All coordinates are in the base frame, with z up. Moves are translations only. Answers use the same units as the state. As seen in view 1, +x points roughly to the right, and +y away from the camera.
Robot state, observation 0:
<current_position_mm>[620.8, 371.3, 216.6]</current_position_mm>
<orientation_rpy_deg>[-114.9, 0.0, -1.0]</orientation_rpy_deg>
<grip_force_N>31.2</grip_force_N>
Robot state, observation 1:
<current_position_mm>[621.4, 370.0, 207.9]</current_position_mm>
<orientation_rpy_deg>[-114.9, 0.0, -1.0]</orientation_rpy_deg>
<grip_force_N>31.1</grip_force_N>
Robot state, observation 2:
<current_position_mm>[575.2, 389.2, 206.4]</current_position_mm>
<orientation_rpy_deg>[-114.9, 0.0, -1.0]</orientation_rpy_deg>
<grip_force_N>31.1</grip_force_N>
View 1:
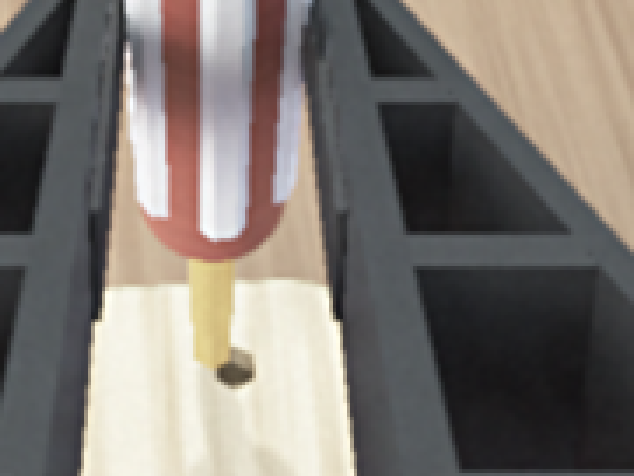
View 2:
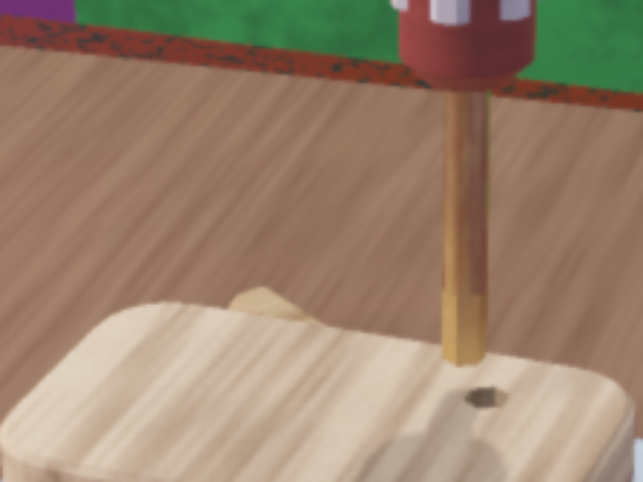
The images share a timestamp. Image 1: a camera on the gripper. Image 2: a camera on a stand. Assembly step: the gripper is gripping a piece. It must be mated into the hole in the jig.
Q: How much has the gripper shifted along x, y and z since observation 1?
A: [-46.2, 19.2, -1.5]
